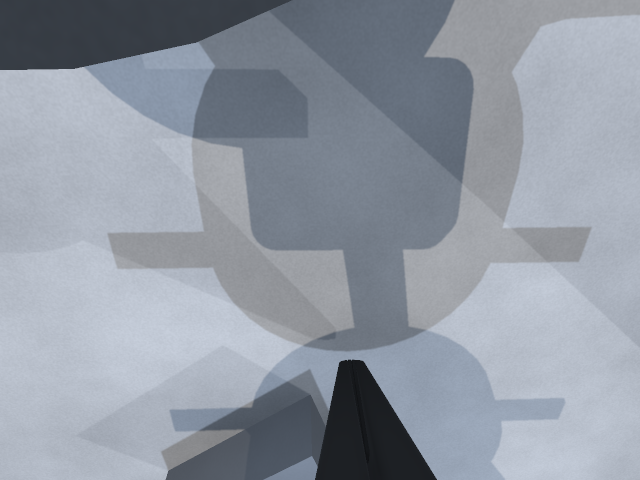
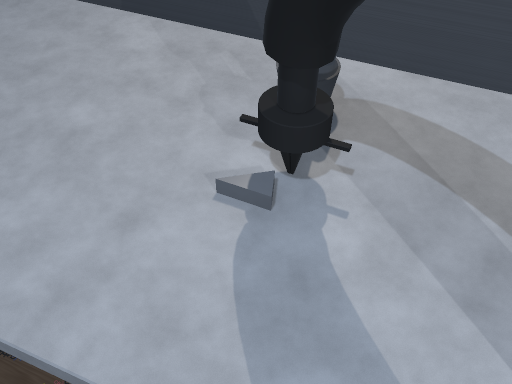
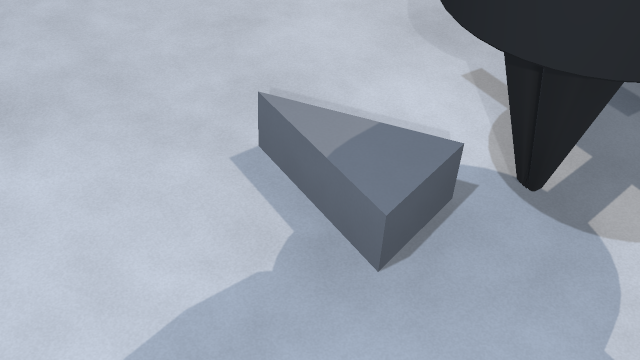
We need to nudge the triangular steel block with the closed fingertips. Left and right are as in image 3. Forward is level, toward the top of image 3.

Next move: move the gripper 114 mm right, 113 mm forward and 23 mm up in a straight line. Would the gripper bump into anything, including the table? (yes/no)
yes
